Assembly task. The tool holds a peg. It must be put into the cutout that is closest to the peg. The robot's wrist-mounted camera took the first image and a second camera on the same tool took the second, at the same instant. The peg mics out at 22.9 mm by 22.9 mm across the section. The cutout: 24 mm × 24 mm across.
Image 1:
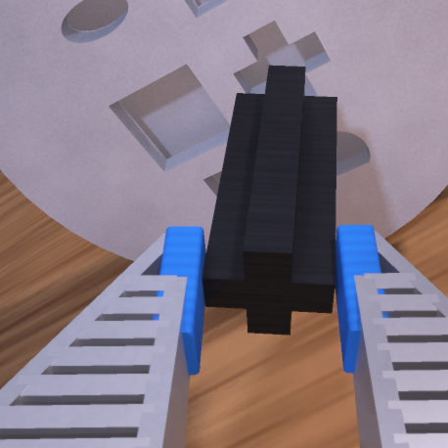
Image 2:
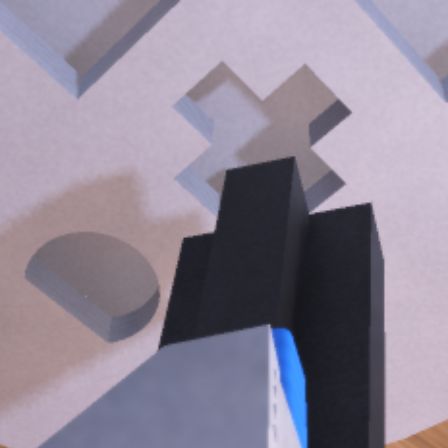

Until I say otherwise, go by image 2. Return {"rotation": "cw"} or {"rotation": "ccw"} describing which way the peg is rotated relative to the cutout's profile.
{"rotation": "cw"}
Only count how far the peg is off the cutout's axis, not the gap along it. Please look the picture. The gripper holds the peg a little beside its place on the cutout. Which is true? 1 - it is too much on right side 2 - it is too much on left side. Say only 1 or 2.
1
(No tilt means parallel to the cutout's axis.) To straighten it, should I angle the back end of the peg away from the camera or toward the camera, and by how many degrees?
Away from the camera, 3.8 degrees
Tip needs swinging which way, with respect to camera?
Toward the camera.
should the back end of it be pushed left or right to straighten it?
right
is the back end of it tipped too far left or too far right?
left
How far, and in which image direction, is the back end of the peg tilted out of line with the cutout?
3.9° to the left
